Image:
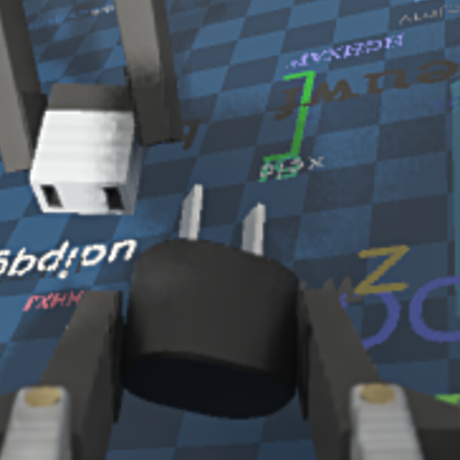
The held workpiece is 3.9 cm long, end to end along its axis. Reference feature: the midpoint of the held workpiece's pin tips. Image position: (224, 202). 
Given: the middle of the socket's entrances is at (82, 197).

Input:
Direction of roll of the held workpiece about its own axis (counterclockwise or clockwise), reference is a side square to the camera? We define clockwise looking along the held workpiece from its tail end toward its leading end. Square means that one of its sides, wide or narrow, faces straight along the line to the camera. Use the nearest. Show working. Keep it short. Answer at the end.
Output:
Across its leading end, its midline runs from (189, 191) to (257, 212)
Square to the camera, that would run from (187, 198) to (261, 205)
So it's rolled about 19° clockwise
=> Clockwise

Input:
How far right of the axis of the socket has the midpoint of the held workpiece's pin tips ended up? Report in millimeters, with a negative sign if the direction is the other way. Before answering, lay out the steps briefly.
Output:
Leading end at (224, 202), socket at (82, 197)
Gap along the axis ≈ 2.5 mm
Pushed straight in, it lands at (225, 191)
Its miss has a component of 139.9 px right
Scale that way ≈ 5.11 px/mm
Offset = 139.9 / 5.11 = 27.4 mm
=> 27.4

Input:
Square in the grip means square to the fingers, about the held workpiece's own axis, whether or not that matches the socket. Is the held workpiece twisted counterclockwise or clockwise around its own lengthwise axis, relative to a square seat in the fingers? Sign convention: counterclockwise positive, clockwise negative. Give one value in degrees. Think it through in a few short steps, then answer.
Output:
Across its leading end, its midline runs from (189, 191) to (257, 212)
Square in the fingers, that would run from (187, 199) to (261, 204)
So it's rolled about 22° clockwise
=> -22

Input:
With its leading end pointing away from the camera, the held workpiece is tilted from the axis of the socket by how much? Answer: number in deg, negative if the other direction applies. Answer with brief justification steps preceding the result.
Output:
If it were straight, the held workpiece would be seen about 56° from end-on
It's seen about 56° from end-on
Its tail end leans 56 - 56 = 0°
=> 0

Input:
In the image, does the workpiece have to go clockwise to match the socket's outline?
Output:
No.

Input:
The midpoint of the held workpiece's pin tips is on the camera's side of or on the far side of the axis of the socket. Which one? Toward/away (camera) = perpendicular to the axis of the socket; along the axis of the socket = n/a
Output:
Camera's side

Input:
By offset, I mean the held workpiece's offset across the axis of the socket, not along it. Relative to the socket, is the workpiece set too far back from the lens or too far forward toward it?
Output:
Too far forward toward the lens, 10.0 mm.

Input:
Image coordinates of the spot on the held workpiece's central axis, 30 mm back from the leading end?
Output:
(210, 343)

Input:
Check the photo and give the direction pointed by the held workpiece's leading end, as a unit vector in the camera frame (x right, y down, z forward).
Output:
[0.09, -0.86, 0.51]

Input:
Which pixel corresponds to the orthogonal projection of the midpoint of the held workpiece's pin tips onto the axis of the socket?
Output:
(80, 208)
